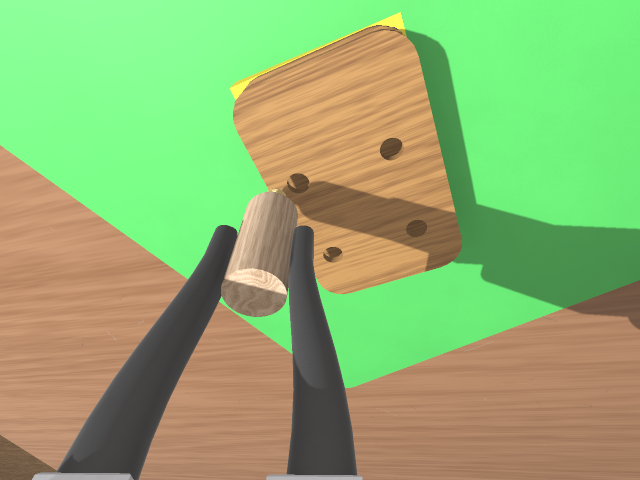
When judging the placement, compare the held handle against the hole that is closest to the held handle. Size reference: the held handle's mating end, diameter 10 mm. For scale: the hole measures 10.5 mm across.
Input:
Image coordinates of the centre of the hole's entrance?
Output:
[298, 183]

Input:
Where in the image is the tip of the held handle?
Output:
[276, 197]

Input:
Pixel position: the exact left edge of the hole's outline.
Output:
[287, 181]

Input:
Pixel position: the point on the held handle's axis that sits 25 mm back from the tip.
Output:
[269, 227]

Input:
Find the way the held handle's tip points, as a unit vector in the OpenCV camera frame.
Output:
[0.01, -0.56, 0.83]

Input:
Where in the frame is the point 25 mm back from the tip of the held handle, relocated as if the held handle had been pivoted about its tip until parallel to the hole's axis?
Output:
[269, 227]

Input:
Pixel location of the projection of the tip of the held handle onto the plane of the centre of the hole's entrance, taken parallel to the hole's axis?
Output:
[277, 190]

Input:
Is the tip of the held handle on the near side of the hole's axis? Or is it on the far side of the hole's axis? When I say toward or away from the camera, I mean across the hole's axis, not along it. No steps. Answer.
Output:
far side

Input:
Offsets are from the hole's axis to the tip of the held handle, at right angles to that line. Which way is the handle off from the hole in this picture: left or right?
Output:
left
